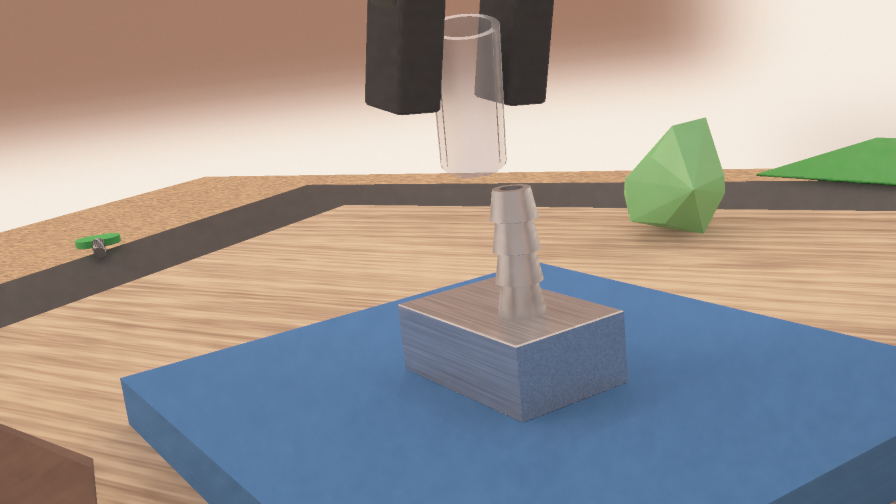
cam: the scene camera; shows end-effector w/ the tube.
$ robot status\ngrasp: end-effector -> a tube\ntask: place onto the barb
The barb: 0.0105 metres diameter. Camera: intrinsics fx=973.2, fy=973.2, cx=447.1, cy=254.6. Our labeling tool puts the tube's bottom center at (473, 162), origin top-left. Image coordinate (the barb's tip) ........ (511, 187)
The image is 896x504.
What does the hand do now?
Tilt the tube's back end 19° further from the camera, pivoting on its bottom. Move the tube 7.3 mm to the right and 6.2 mm further from the camera. Then push it straight on.

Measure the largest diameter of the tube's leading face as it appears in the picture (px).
66

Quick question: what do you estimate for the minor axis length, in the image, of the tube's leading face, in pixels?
31

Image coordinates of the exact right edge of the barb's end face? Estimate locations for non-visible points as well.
(530, 186)

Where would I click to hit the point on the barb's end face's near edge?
(511, 191)

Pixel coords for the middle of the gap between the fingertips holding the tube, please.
(457, 103)

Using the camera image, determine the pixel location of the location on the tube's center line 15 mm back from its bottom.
(468, 94)

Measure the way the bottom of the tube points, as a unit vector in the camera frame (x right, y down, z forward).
[0.08, 0.83, 0.55]

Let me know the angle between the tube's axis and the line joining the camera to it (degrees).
62

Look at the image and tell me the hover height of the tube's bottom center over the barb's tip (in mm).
7.2

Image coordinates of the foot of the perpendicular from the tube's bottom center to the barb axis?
(508, 154)

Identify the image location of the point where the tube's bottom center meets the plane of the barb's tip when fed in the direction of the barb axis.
(477, 196)
